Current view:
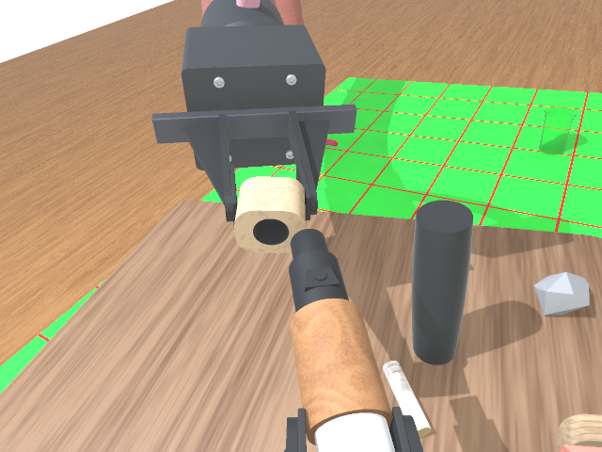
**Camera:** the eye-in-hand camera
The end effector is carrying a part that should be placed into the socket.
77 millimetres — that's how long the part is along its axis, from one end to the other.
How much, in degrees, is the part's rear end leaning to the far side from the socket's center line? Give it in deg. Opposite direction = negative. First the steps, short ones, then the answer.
Tip at (307, 240)
50 mm back along its center line: (336, 366)
If it were straight, that would be at (310, 367)
The difference has a component of 1.2 px to the far side
At about 1.89 px/mm, that's 1.2 / 1.89 = 0.6 mm
Its rear end leans asin(0.6 / 50) = 1° that way, so its tip points to the near side
=> +1

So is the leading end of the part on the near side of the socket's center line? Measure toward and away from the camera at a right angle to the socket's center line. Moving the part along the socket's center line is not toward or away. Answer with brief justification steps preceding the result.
Tip at (307, 240), socket at (271, 232)
Gap along the axis ≈ 1.9 mm
Pushed straight in, it lands at (307, 237)
Its miss has a component of 4.3 px to the far side
Scale that way ≈ 2.0 px/mm
Offset = 4.3 / 2.0 = 2.2 mm
=> no

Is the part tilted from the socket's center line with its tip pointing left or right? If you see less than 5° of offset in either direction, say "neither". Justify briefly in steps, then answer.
Tip at (307, 240)
50 mm back along its center line: (336, 366)
If it were straight, that would be at (310, 367)
The difference has a component of 25.9 px right
At about 3.59 px/mm, that's 25.9 / 3.59 = 7.2 mm
Its rear end leans asin(7.2 / 50) = 8° that way, so its tip points left
=> left

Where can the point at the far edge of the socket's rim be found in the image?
(271, 245)

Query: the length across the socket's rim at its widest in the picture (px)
36 px

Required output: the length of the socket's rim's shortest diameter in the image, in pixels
26 px

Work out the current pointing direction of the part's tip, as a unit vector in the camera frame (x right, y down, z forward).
[-0.15, -0.68, 0.72]
